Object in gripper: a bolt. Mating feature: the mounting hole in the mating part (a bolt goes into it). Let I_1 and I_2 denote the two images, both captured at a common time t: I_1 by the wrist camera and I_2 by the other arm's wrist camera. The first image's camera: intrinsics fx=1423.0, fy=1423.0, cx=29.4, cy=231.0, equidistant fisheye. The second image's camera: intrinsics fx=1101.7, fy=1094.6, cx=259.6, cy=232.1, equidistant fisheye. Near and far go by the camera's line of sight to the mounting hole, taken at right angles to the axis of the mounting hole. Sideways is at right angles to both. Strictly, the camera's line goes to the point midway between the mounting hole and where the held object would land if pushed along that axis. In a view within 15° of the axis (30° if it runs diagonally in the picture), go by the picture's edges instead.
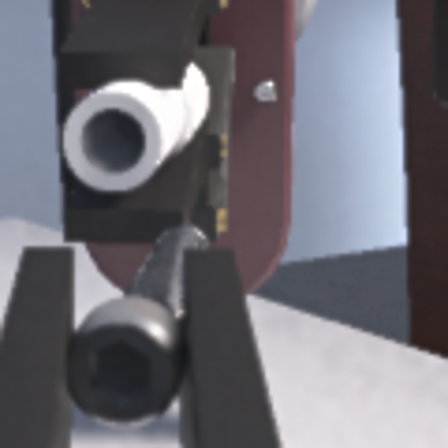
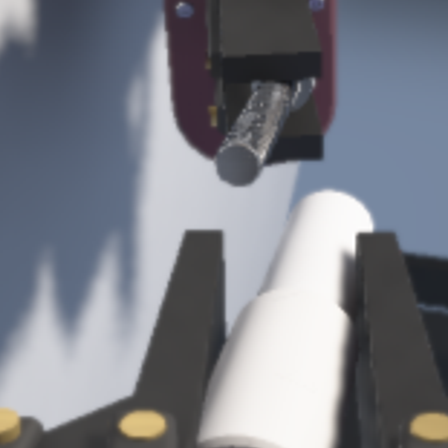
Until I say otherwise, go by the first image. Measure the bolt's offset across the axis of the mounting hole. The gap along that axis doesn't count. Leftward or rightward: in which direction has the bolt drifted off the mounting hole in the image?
Rightward

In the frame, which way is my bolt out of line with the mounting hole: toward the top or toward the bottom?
bottom
